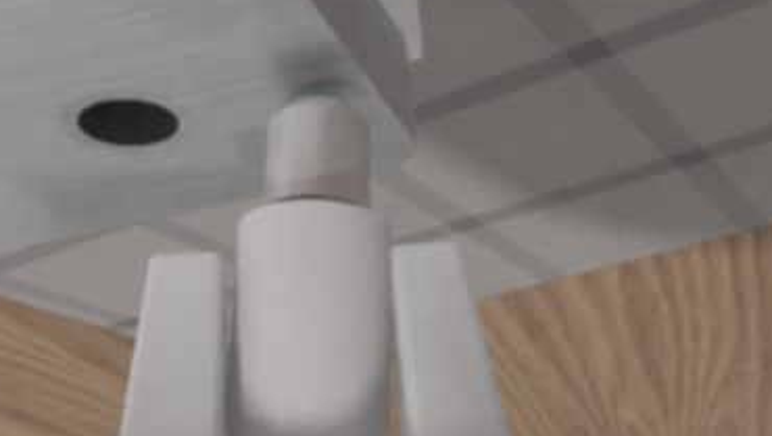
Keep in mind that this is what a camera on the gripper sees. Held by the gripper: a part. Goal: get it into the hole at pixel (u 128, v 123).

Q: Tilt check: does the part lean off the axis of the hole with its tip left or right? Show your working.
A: Tip at (321, 113)
30 mm back along its center line: (309, 380)
If it were straight, that would be at (333, 378)
The difference has a component of 23.3 px left
At about 10.05 px/mm, that's 23.3 / 10.05 = 2.3 mm
Its tail end leans asin(2.3 / 30) = 4° that way, so its tip points right
Answer: right
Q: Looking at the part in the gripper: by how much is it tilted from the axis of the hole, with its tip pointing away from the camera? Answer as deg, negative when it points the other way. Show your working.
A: Tip at (321, 113)
30 mm back along its center line: (309, 380)
If it were straight, that would be at (333, 378)
The difference has a component of 3.0 px farther from the camera
At about 2.82 px/mm, that's 3.0 / 2.82 = 1.1 mm
Its tail end leans asin(1.1 / 30) = 2° that way, so its tip points closer to the camera
Answer: -2
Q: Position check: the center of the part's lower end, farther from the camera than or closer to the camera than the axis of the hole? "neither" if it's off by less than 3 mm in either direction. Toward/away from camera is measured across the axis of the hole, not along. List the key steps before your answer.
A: Tip at (321, 113), hole at (128, 123)
Gap along the axis ≈ 2.5 mm
Pushed straight in, it lands at (320, 93)
Its miss has a component of 30.6 px closer to the camera
Scale that way ≈ 4.22 px/mm
Offset = 30.6 / 4.22 = 7.3 mm
Answer: closer
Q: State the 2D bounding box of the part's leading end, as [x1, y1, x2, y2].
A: [285, 96, 356, 128]
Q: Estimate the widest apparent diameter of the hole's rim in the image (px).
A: 102 px
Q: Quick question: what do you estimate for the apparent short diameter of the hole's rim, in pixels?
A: 48 px
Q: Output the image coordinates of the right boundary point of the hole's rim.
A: (179, 123)
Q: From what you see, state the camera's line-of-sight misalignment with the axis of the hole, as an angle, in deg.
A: 62°
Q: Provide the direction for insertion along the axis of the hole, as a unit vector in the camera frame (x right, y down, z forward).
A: [-0.05, -0.87, 0.48]
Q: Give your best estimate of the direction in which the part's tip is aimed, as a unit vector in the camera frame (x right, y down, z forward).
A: [0.03, -0.89, 0.46]
